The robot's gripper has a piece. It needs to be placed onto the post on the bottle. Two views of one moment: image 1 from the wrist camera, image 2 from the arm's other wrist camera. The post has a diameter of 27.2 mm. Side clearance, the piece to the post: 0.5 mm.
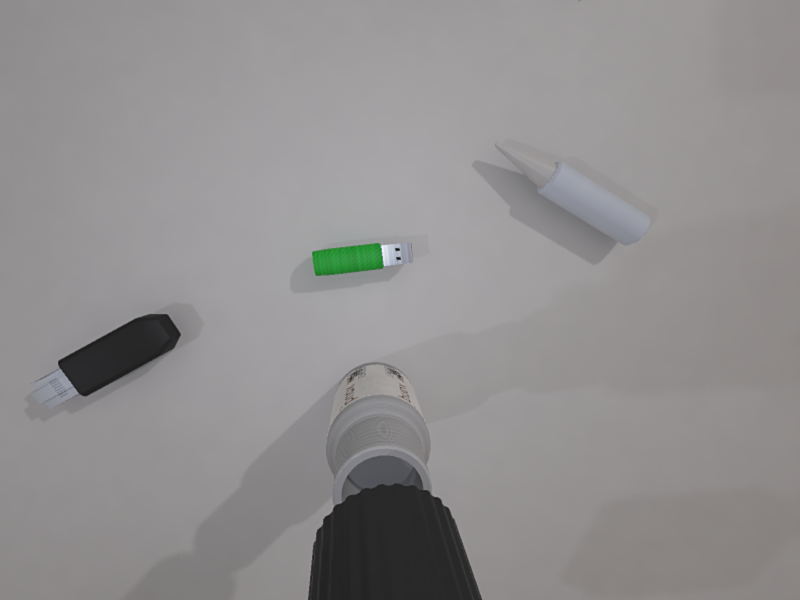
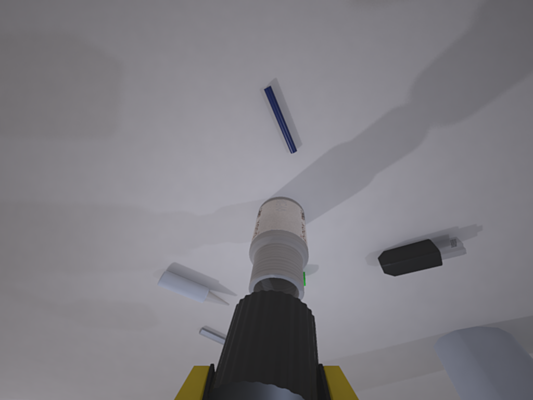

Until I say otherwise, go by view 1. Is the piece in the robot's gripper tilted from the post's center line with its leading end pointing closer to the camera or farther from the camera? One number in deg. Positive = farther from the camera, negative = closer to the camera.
-6.5
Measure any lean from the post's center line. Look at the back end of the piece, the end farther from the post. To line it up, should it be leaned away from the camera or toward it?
Toward it
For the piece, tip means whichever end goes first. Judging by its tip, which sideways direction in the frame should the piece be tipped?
Right
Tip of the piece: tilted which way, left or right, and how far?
1.8° to the left
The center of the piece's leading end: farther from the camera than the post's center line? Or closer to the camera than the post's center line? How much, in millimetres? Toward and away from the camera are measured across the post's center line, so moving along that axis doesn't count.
Farther, 2.9 mm
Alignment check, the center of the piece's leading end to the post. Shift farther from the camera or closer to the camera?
Closer
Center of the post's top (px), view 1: x=382, y=493
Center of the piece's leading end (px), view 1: x=386, y=545
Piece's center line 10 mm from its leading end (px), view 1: x=391, y=586
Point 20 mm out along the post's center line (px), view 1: x=387, y=552
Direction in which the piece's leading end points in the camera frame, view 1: [-0.14, -0.24, 0.96]
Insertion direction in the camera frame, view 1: [-0.10, -0.13, 0.99]
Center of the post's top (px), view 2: x=276, y=292
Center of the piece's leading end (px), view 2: x=273, y=319
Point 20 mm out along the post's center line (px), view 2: x=273, y=337
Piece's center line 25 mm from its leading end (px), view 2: x=265, y=395
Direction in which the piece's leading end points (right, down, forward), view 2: [0.14, -0.41, 0.90]
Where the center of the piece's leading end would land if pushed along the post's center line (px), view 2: x=275, y=289
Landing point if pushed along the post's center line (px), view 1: x=383, y=503
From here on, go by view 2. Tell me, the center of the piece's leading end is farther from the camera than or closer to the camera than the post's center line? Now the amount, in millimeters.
Closer, 2.9 mm
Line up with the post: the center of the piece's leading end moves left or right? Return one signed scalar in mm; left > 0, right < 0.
-0.2
